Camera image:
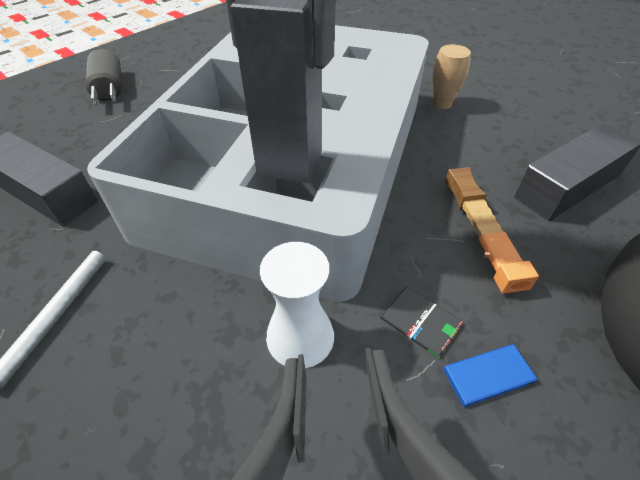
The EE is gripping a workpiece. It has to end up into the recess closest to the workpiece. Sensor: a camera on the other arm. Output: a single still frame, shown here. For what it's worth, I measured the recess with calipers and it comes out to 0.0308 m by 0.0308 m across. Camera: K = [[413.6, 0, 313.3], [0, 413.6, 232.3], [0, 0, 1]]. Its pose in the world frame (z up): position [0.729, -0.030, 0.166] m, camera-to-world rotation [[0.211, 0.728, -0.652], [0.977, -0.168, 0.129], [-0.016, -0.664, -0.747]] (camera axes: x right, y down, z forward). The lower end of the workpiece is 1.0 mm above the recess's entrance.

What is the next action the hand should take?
Roll the workpiece 3.9° clockwise, as seen from its upper end. Then guide it straight in.
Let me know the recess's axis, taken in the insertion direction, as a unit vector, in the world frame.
[0.00, 0.00, -1.00]
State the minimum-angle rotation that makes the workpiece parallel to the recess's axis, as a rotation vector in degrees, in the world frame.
[0, 0, 0]
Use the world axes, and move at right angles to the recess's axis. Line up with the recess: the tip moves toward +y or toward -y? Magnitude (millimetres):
-y, 0.3 mm
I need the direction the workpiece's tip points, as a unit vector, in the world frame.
[0.00, 0.00, -1.00]
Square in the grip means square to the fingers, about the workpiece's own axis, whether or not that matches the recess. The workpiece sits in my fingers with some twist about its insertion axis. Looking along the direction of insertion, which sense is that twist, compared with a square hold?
Counterclockwise
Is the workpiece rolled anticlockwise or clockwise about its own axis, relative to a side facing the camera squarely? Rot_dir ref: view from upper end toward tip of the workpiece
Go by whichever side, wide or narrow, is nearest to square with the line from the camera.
clockwise
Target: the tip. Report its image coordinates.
(290, 163)
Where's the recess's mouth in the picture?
(290, 168)
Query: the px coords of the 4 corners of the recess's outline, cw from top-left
(272, 142), (333, 154), (312, 198), (245, 183)
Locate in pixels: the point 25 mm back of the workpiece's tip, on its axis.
(286, 114)
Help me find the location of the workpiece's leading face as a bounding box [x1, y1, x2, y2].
[258, 145, 320, 183]
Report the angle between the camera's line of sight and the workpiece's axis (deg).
51.3°
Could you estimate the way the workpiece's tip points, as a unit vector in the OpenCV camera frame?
[0.02, 0.66, 0.75]
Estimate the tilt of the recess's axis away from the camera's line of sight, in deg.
50.6°
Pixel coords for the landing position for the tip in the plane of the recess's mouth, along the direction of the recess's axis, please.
(290, 165)
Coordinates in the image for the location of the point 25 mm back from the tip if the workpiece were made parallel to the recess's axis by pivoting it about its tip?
(286, 114)
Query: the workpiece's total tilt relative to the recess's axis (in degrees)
0.0°
